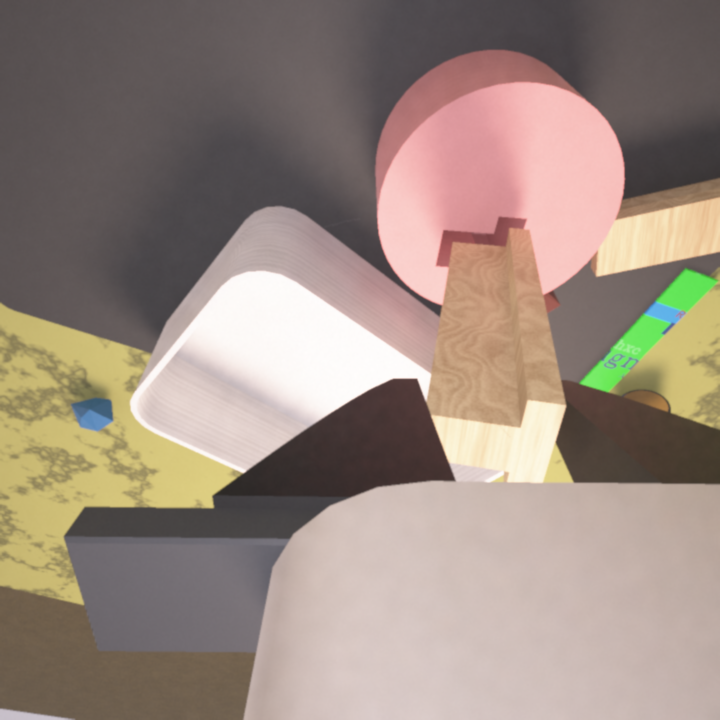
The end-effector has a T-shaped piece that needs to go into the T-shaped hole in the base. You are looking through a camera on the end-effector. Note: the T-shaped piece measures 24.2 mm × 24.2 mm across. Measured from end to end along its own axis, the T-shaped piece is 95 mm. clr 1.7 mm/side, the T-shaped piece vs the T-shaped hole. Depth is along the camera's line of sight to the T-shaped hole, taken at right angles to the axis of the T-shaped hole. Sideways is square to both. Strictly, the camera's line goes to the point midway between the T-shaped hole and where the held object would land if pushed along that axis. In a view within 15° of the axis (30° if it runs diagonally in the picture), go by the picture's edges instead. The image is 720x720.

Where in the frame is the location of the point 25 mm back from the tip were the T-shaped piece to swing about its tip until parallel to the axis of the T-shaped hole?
[500, 304]
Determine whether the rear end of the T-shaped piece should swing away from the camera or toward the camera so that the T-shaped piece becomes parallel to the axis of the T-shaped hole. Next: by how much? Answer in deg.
away, 13°
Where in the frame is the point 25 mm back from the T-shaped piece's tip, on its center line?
[486, 291]
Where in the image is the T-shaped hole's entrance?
[477, 251]
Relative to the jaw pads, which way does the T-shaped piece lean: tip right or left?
right
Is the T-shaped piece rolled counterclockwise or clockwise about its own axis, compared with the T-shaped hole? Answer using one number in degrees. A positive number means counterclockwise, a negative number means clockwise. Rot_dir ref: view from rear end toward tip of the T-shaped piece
5
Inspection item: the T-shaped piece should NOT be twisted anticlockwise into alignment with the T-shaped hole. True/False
True
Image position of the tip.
[486, 260]
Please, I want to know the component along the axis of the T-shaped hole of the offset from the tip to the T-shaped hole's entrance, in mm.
7.2 mm
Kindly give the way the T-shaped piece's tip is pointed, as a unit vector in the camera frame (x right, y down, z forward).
[0.21, -0.53, 0.82]
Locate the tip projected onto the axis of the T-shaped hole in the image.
[481, 262]
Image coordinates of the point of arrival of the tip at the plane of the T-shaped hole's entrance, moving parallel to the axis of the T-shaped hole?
[482, 250]
